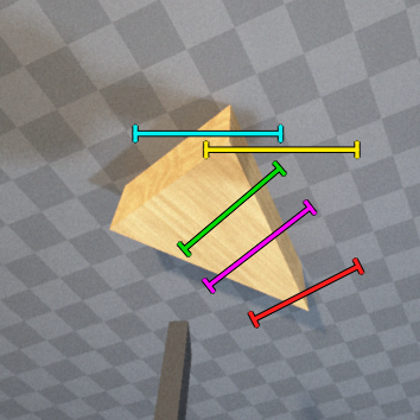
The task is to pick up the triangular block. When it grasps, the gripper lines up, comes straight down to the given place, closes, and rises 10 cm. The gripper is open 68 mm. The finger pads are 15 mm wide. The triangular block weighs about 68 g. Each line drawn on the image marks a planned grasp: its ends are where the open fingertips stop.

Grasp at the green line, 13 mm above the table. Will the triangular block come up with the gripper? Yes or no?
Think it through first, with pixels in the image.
Open fingertips: (184, 249) and (279, 168)
Way in: clear.
The fingers overlap it by 20 mm from their tips.
Width at the pads: 48 mm
Once gripped, the pads press on it about 20° from head-on.
Weight: about 68 g
Center of mass: (221, 212), 4 mm horizontally from the middle of where it's gripped
The pads can hold that.
Answer: Yes
